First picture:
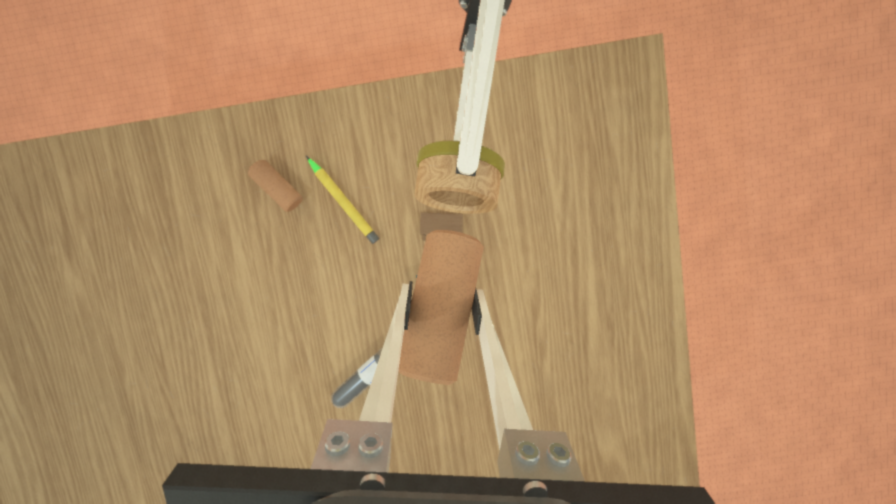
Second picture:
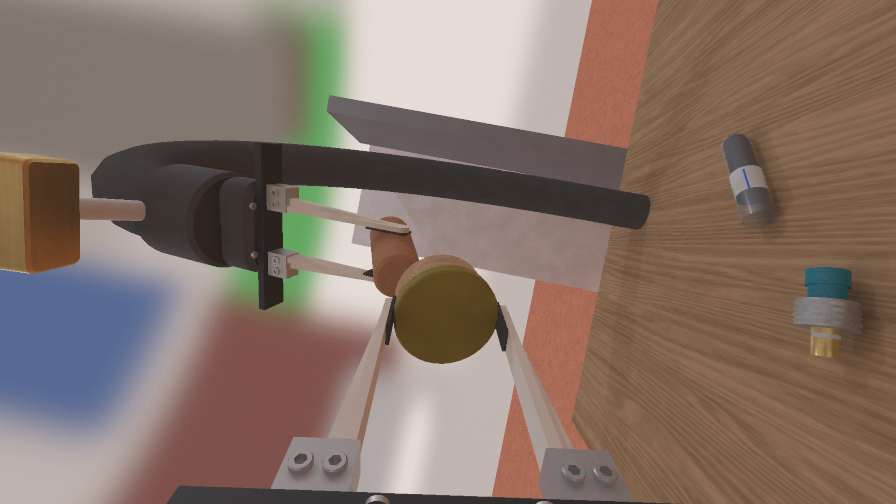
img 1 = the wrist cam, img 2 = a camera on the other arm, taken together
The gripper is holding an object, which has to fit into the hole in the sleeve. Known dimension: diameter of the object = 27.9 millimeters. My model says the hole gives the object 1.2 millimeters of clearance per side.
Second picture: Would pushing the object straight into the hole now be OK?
No. Tilt the object's rear end 5 degrees away from the viewer, pivoting on its tip. Shift the object 18.7 mm to the right and 4.4 mm away from the viewer. Then push it straight in.
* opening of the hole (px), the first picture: [455, 201]
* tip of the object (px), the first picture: [455, 238]
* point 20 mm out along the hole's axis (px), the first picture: [450, 237]
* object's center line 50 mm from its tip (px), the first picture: [433, 342]
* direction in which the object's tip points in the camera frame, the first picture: [0.21, -0.95, 0.21]
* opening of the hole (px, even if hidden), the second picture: [439, 296]
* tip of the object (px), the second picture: [398, 278]
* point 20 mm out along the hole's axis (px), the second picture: [434, 280]
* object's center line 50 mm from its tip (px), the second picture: [391, 242]
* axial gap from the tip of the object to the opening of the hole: 23.8 mm
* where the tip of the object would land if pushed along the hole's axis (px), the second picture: [401, 297]
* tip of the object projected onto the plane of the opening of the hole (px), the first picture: [462, 191]
